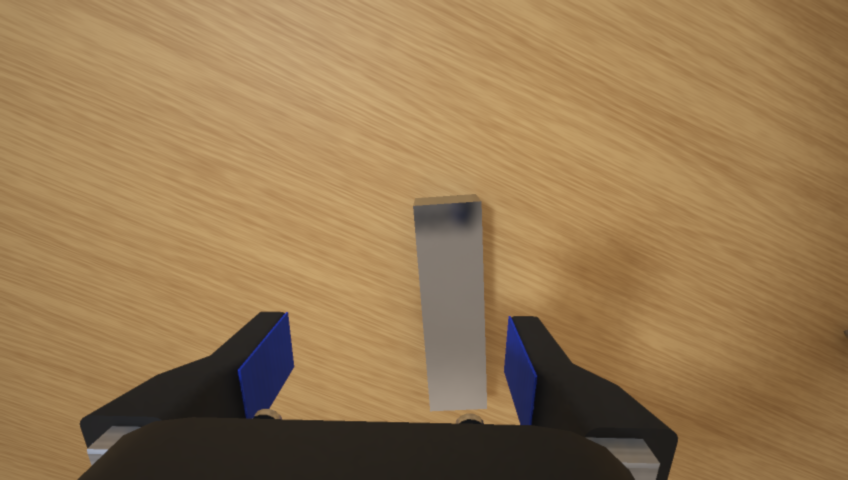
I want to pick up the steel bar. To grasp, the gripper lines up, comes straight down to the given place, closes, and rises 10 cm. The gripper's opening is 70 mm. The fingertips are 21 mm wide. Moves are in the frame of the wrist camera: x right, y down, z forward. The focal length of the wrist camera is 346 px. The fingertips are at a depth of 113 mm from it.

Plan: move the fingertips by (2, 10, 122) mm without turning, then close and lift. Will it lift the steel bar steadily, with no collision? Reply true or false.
false

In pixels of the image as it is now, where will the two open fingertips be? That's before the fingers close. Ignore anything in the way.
(362, 302) and (465, 304)
